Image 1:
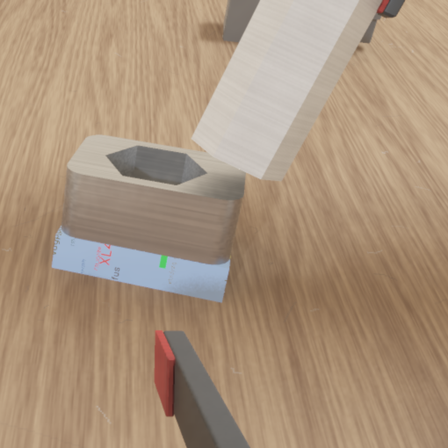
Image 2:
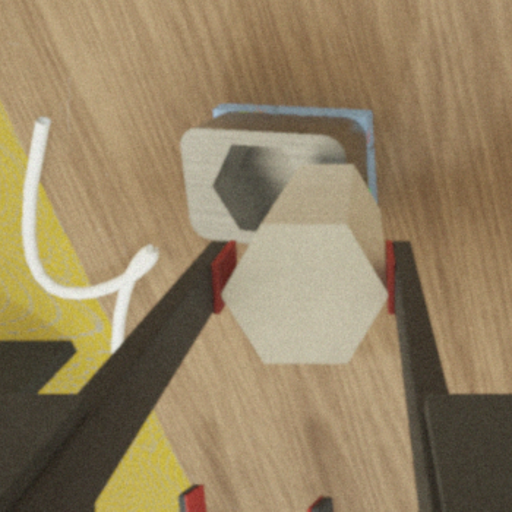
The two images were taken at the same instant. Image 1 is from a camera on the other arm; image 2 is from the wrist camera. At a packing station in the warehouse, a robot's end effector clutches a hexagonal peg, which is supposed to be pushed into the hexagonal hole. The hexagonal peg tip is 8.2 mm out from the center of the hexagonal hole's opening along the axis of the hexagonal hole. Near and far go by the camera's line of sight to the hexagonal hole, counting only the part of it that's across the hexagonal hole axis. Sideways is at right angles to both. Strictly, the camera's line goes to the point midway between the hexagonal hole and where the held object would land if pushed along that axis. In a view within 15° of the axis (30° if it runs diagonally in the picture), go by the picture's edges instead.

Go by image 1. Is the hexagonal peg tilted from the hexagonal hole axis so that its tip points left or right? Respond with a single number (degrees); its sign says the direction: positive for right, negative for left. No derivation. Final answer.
-16
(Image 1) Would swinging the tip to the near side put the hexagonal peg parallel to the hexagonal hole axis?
no
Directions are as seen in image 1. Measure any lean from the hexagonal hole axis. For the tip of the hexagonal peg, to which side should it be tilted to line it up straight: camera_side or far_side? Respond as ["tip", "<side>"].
["tip", "far_side"]
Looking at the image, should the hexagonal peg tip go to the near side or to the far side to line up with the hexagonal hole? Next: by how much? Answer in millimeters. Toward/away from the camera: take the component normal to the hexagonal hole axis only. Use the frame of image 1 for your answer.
far side, 2.8 mm
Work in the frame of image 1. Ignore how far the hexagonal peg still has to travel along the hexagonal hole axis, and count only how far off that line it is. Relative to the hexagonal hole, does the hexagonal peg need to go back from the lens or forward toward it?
Back from the lens, 2.8 mm.
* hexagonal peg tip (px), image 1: x=236, y=159
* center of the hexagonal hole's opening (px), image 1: x=155, y=164
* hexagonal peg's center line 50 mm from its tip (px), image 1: x=300, y=38
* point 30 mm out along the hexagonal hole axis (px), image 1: x=167, y=91
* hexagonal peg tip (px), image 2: x=327, y=209
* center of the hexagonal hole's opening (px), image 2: x=260, y=190
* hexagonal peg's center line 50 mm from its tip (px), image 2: x=316, y=249
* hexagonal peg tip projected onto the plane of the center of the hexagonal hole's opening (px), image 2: x=334, y=201
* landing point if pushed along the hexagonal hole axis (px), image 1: x=232, y=179
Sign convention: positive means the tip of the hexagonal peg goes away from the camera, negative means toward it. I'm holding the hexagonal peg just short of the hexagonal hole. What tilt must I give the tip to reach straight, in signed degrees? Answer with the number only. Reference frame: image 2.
-19
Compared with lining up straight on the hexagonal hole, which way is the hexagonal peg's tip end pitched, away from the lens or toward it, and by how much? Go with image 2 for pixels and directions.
Away from the lens, 19°
